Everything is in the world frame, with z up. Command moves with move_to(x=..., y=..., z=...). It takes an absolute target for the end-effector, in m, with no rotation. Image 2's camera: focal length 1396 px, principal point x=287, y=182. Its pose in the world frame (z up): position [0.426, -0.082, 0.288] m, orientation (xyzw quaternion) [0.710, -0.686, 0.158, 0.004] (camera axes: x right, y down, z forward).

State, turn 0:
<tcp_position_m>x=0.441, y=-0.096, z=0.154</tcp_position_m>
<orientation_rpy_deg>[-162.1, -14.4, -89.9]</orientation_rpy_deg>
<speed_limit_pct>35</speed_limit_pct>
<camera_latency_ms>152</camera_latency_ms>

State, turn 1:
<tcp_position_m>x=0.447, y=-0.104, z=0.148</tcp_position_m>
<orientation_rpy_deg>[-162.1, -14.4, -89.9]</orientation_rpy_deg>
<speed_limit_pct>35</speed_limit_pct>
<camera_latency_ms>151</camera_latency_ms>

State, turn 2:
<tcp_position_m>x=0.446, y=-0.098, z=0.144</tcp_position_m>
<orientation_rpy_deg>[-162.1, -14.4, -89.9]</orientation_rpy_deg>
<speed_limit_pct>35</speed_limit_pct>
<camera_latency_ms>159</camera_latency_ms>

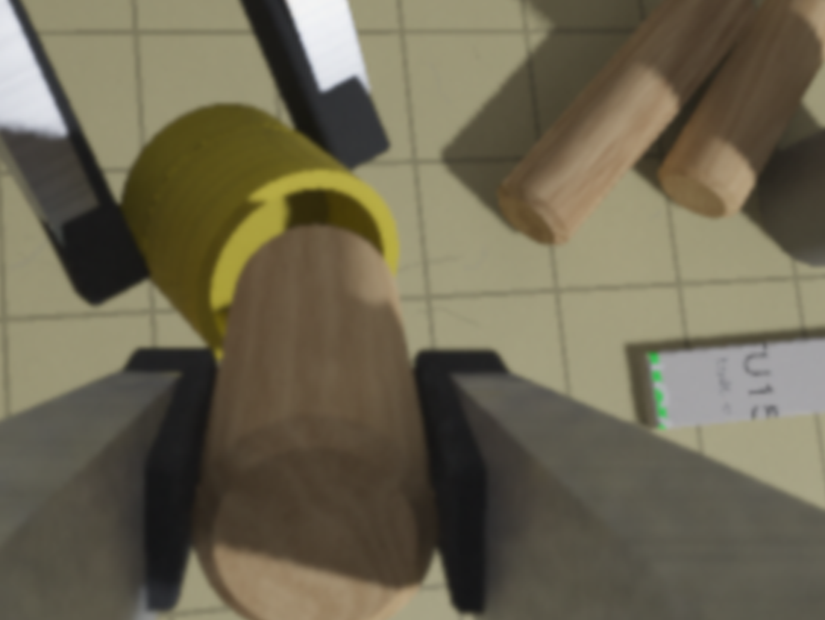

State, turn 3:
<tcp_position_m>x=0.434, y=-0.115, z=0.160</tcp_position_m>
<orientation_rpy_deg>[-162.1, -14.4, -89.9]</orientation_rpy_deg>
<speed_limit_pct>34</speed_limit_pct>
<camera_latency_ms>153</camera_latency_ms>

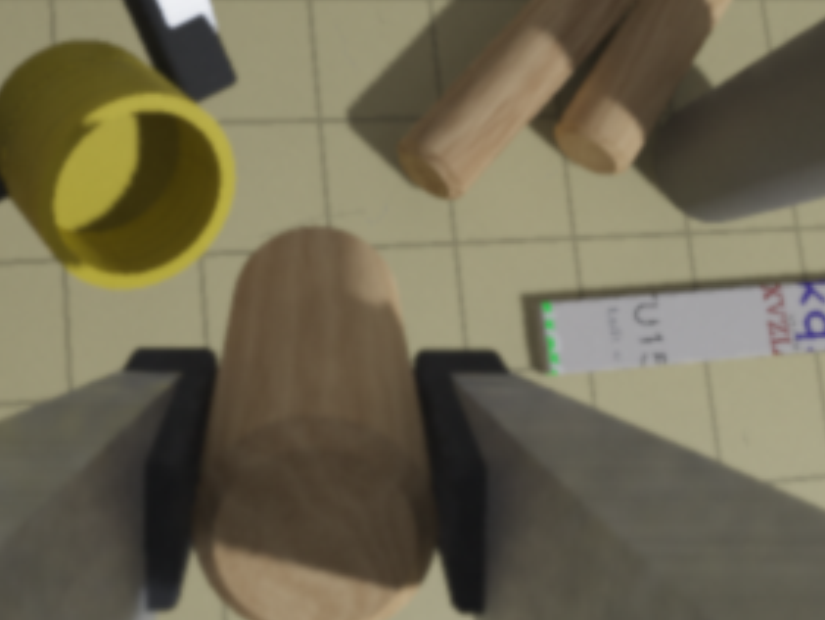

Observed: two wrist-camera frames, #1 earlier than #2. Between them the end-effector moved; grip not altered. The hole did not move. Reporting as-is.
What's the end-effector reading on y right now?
-0.115 m
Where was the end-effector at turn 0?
x=0.441, y=-0.096, z=0.154
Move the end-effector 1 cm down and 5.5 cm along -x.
move_to(x=0.379, y=-0.115, z=0.150)
